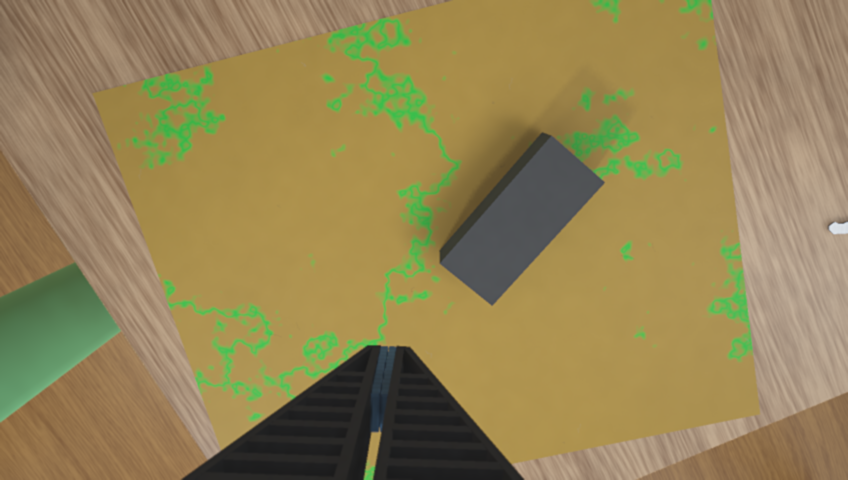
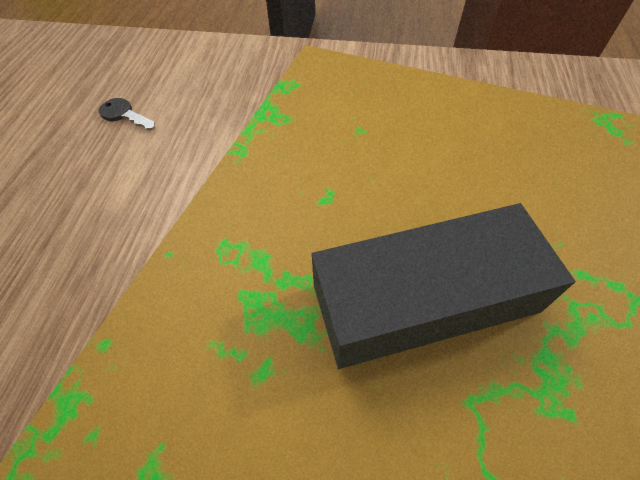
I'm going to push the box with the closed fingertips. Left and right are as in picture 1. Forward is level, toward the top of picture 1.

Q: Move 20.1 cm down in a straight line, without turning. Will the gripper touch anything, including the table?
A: No
